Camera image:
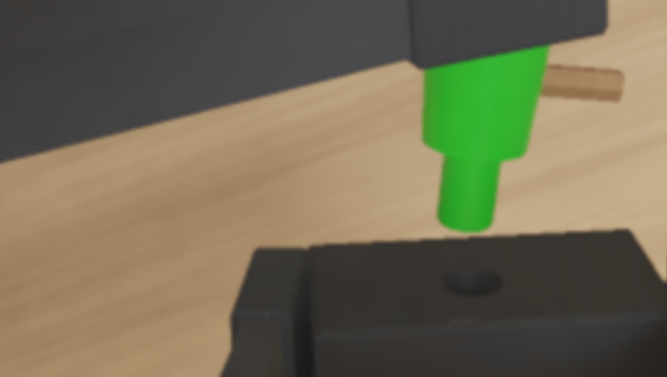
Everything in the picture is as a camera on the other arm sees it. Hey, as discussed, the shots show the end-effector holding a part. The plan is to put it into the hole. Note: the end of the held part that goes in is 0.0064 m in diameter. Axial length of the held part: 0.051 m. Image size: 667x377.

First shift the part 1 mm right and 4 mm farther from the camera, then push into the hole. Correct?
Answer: No. Tilt the part's tail end 6° left, pivoting on its leading end. Then make that move, and push it straight in.
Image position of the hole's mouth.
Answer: [471, 282]
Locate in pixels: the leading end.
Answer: [464, 223]
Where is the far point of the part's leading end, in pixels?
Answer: [464, 213]
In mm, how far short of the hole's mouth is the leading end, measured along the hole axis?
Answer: 9 mm
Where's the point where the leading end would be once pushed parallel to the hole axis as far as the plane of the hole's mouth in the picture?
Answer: [463, 295]
